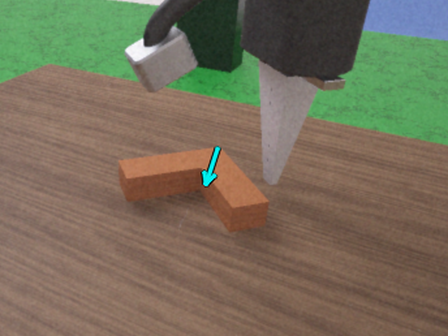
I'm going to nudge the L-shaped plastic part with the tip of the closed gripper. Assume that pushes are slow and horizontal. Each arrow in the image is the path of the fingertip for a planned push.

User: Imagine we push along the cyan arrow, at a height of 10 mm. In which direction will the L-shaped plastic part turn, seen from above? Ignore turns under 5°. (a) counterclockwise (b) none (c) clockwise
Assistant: c
